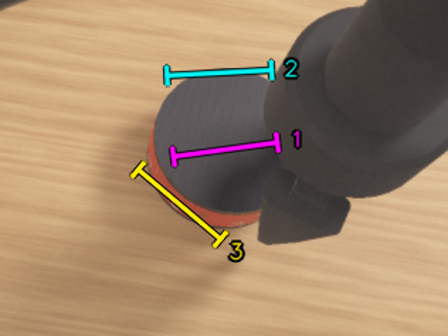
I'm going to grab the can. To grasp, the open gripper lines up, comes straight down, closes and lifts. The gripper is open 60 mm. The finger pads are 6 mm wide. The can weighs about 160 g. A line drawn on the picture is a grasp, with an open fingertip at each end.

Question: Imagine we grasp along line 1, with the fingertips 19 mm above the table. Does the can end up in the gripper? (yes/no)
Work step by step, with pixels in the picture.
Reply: Open fingertips: (173, 156) and (277, 142)
Way in: a finger hits the can at (178, 151).
Answer: no
